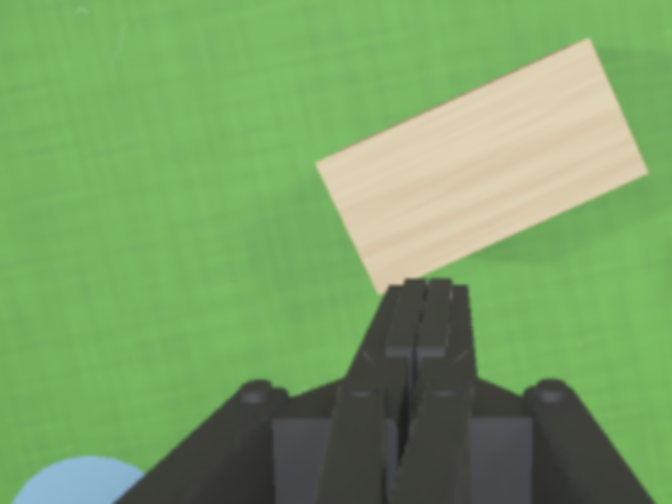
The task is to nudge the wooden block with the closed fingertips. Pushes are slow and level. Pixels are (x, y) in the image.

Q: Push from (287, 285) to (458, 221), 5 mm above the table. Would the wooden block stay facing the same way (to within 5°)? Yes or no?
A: No
